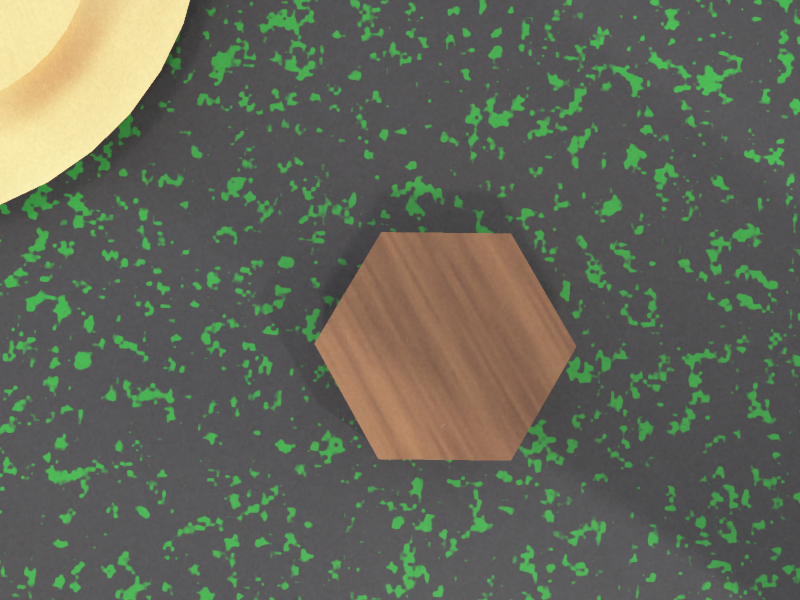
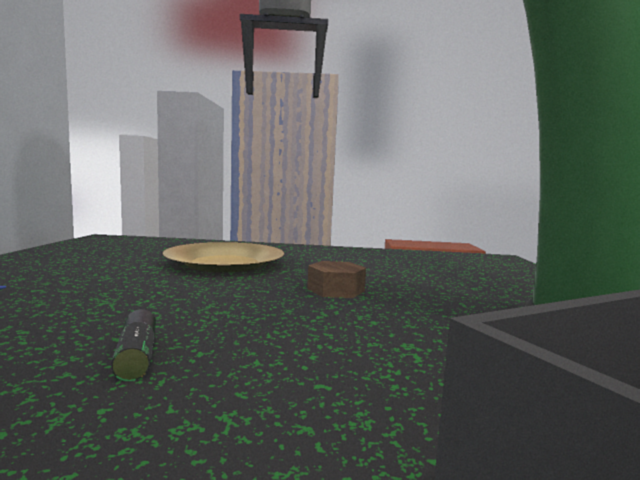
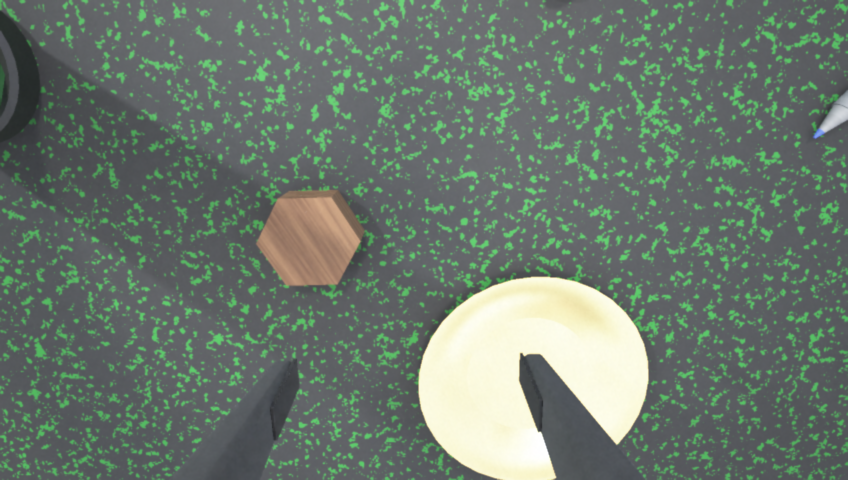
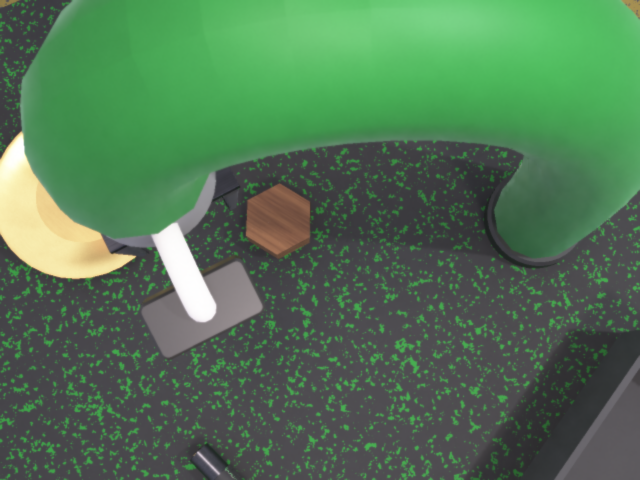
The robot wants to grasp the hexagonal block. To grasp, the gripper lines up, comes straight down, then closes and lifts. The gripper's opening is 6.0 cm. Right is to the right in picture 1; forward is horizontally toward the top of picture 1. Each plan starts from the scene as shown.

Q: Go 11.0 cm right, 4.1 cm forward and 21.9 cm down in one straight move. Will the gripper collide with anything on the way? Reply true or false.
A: true

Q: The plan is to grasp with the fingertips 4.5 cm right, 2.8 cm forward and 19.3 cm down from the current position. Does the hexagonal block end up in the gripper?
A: No
